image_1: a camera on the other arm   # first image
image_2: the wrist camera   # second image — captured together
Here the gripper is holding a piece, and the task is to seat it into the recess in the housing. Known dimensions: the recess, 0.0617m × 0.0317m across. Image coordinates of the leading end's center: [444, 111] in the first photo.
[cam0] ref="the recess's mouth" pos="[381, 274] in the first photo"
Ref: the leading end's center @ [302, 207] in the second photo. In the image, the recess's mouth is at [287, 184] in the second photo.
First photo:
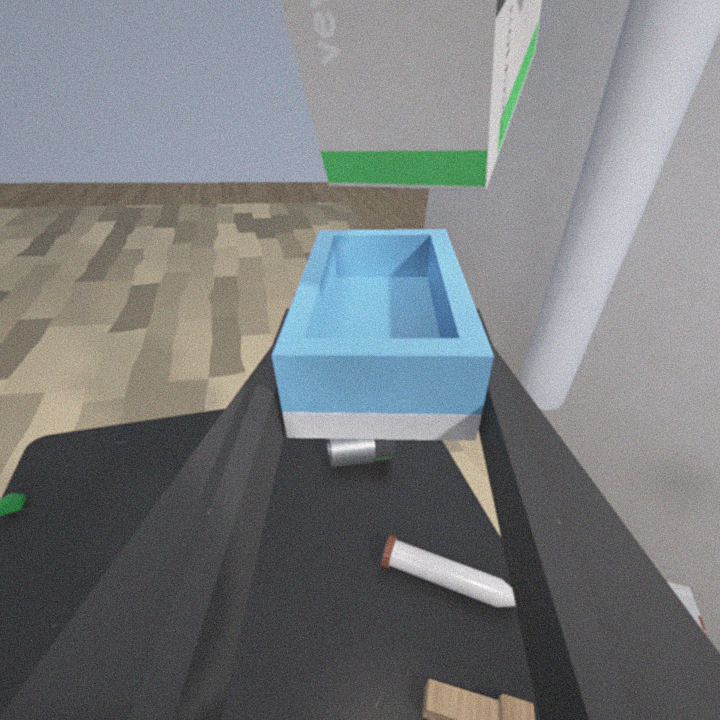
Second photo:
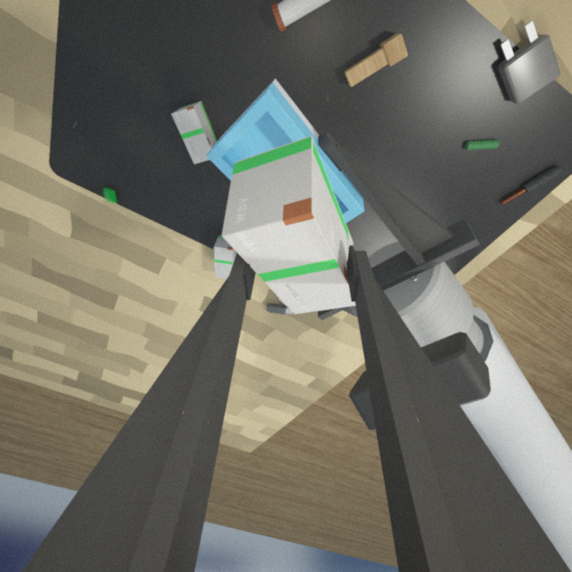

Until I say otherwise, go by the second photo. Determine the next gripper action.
Tilt the piece's rear end 7° left and 17° closer to the camera, pivoting on its leading end. Roll it 21° counterclockwise, as seen from its rear end. Move the piece 8.4 mm left and 9.8 mm farther from the camera. Then guide it straight in.
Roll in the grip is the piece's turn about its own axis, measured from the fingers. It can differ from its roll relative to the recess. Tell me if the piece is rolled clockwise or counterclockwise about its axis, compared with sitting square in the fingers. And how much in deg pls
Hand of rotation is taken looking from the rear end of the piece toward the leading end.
21° counterclockwise
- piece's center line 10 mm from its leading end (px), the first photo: [443, 54]
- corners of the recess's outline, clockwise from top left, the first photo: [333, 235], [430, 234], [459, 338], [304, 337]
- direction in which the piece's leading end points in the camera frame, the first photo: [0.19, 0.60, 0.77]
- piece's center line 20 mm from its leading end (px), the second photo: [301, 247]
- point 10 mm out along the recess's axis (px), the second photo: [285, 193]
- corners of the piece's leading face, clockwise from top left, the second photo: [234, 161], [311, 134], [352, 241], [295, 253]
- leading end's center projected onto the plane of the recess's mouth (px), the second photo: [308, 169]
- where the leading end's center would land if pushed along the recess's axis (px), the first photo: [430, 275]
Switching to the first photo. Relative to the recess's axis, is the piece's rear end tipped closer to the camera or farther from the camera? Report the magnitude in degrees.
17° closer
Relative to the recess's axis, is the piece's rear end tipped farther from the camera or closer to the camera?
closer
